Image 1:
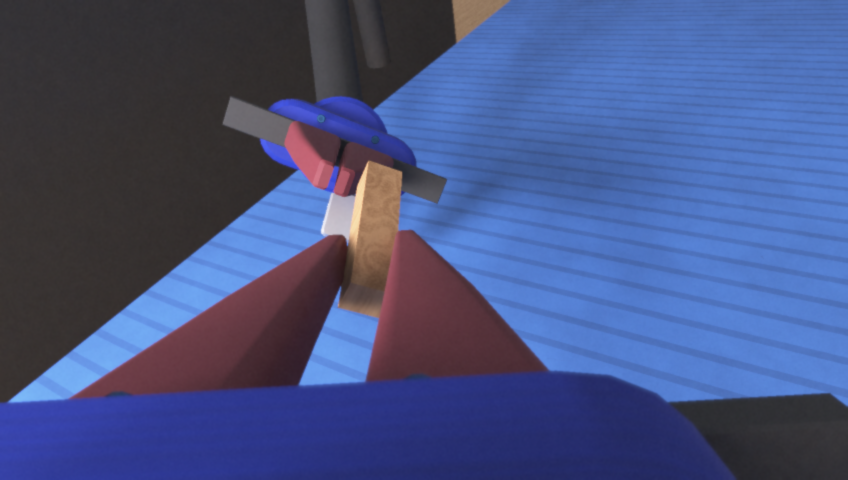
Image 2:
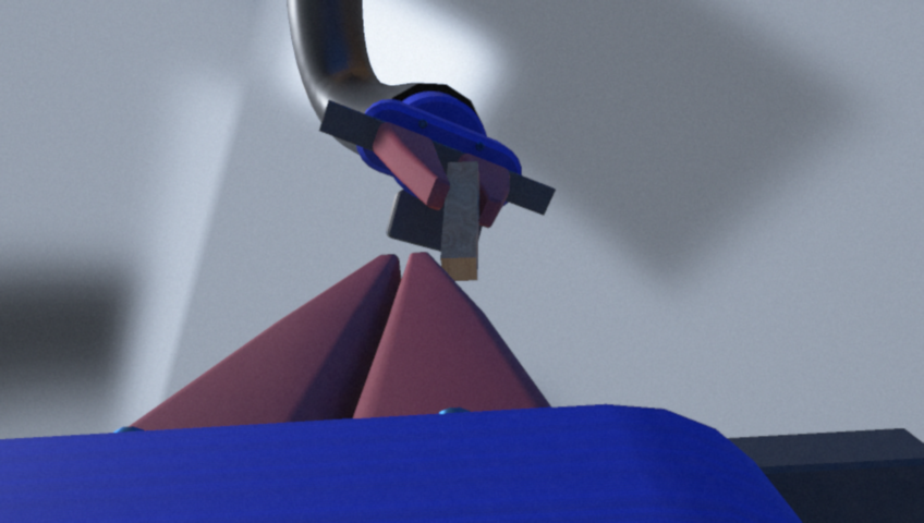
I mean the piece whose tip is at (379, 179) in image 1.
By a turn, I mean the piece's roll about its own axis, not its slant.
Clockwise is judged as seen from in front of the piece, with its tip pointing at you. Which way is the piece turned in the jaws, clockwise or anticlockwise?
anticlockwise

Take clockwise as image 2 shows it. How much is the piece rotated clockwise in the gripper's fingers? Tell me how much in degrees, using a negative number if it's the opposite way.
-27

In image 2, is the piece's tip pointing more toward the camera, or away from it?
toward

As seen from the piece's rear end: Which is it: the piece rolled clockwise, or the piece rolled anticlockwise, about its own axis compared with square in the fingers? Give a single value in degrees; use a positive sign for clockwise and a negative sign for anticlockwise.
27

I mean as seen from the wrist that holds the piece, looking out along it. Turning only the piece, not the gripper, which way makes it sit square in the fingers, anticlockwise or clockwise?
anticlockwise
